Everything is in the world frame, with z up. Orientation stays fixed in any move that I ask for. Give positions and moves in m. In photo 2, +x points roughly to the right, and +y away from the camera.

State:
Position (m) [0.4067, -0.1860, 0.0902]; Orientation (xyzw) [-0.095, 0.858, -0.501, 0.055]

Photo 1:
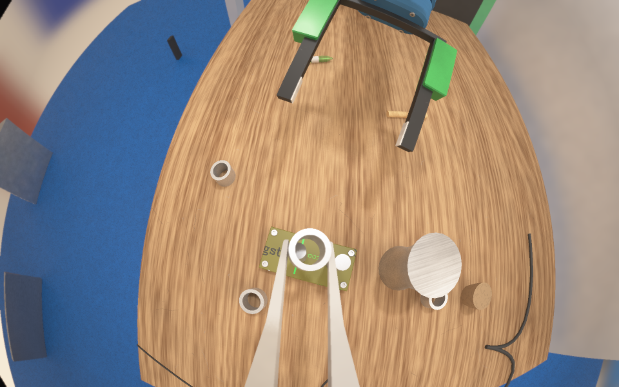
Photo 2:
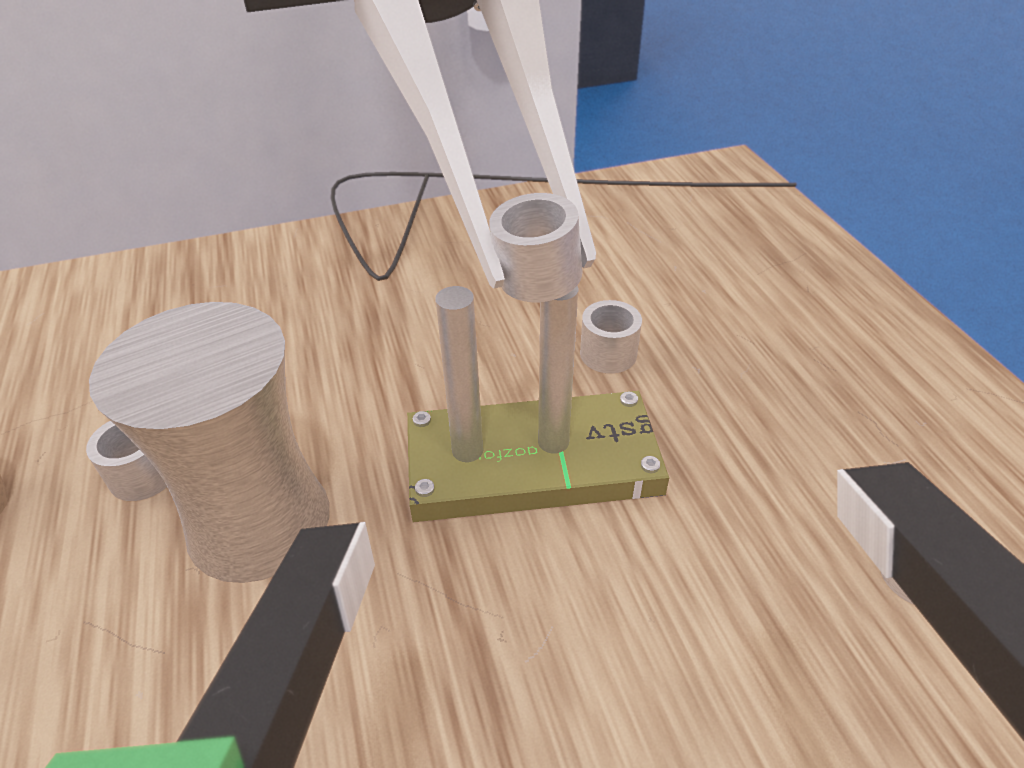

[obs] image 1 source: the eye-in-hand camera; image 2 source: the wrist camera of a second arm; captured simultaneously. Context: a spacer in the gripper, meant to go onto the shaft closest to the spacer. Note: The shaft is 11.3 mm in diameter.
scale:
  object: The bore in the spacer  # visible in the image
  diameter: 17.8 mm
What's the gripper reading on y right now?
-0.1860 m
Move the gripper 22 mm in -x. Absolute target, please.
[0.3847, -0.1860, 0.0902]
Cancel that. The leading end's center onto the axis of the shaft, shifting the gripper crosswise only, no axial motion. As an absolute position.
[0.4124, -0.1859, 0.0902]
